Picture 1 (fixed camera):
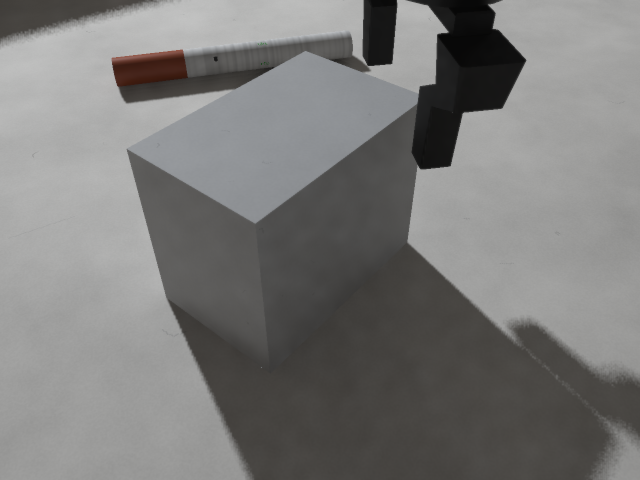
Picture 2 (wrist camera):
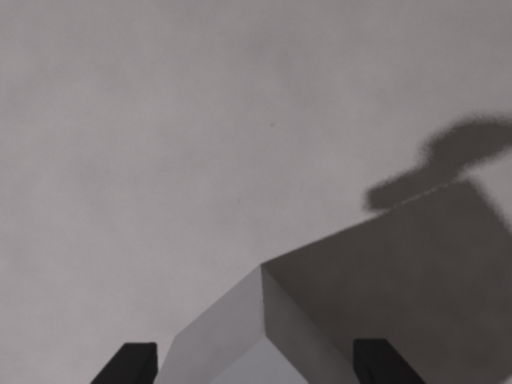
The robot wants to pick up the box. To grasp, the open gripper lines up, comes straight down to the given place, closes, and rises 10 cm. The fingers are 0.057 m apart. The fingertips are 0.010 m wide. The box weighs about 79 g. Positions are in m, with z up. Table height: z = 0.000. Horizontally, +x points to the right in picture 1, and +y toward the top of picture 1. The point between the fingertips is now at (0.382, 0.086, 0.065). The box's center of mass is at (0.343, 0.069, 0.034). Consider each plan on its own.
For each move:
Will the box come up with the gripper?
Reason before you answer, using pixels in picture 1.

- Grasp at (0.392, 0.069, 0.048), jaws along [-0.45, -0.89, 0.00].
Open fingertips: (400, 220) and (455, 131)
Their height above the table: 0.048 m
Way in: clear.
Between the pads: nothing. They close 0.004 m to the side of it.
Answer: No.

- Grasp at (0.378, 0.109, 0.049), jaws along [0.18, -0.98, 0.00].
Open fingertips: (363, 74) and (400, 150)
Their height above the table: 0.049 m
Way in: a finger hits the box at (417, 101).
Answer: No.
